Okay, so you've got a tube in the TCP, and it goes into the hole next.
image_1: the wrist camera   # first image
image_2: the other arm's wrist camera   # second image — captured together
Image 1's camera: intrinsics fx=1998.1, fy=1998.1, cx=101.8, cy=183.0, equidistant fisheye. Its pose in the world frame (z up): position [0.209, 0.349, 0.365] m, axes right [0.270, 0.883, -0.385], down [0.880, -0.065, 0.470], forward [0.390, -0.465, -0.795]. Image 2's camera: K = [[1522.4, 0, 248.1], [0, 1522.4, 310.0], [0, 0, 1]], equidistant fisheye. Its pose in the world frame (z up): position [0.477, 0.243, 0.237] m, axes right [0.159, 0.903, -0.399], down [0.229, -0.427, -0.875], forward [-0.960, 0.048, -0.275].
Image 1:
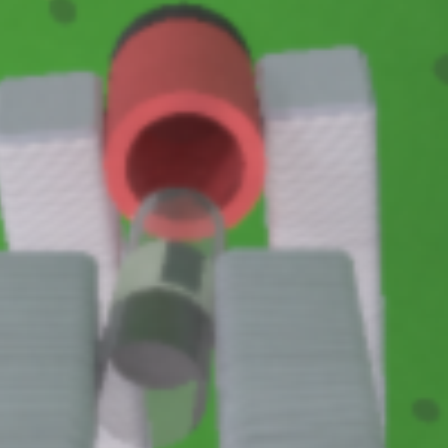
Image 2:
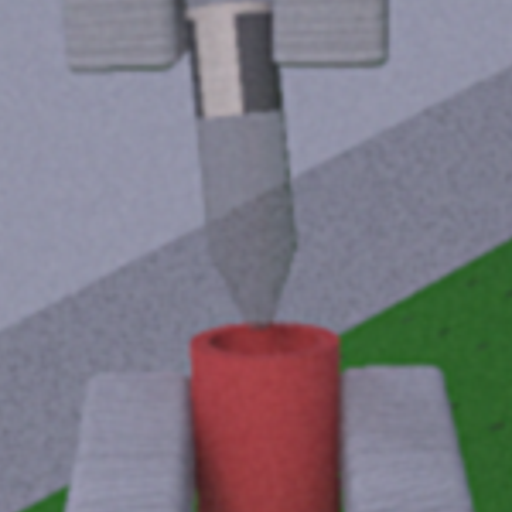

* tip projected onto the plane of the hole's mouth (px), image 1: (183, 196)
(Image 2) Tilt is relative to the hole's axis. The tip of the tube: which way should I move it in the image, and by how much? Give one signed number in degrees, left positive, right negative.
3.9°
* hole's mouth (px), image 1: (185, 167)
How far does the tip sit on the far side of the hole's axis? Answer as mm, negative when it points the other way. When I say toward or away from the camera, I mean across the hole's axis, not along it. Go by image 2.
-3.5
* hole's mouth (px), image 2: (264, 340)
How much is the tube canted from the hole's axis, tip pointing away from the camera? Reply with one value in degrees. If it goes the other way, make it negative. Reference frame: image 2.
-6.0
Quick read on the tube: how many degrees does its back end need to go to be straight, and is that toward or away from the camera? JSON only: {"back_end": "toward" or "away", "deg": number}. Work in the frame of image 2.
{"back_end": "toward", "deg": 6.0}
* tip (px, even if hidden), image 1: (183, 205)
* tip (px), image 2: (259, 327)
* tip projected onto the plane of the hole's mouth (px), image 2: (260, 347)
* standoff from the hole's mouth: 2.4 mm
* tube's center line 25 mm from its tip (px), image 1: (168, 286)
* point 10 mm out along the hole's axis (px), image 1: (186, 204)
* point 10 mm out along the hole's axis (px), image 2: (262, 260)
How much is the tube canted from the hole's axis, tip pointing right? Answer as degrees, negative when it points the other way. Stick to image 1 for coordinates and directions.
4.2
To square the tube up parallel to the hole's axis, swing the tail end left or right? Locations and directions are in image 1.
right
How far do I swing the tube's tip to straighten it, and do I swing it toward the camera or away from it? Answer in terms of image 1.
5.8°, toward the camera
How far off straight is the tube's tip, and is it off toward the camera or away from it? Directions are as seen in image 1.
5.8°, away from the camera
